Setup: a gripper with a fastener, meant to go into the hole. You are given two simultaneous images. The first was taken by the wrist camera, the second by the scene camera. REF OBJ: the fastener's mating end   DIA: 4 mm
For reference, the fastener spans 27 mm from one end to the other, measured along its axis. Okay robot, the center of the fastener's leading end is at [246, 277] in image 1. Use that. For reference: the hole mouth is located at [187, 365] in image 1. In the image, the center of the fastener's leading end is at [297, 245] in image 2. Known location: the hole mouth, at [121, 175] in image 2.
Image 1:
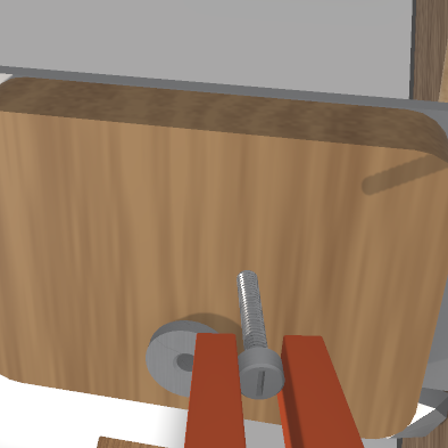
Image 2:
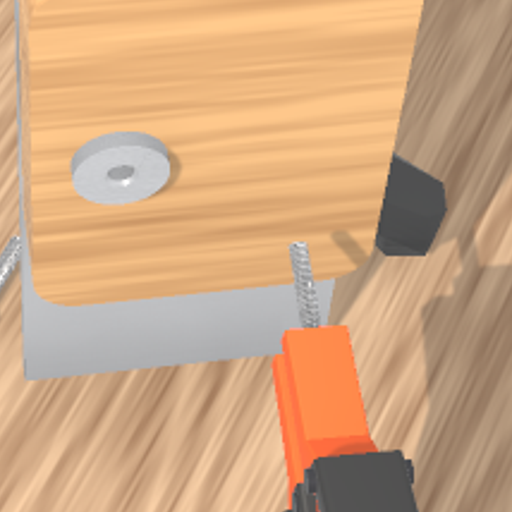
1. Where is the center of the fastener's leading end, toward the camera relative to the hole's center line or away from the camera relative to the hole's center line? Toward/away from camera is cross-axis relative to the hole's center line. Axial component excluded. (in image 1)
Toward
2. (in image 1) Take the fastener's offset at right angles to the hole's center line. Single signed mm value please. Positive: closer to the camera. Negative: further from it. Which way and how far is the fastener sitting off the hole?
37
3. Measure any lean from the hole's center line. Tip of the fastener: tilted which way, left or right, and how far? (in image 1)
12° to the left
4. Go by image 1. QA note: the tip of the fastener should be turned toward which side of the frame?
Right
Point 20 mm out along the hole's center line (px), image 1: [168, 432]
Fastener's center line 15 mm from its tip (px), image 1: [253, 331]
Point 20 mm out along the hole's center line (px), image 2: [135, 258]
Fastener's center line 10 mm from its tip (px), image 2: [305, 291]
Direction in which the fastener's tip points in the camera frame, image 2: [-0.11, -0.86, 0.50]
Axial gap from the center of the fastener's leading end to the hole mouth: 12 mm
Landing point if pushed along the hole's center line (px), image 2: [286, 197]
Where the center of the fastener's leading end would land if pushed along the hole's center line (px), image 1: [254, 244]
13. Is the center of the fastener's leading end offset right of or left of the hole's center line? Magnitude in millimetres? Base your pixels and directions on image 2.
32 mm right
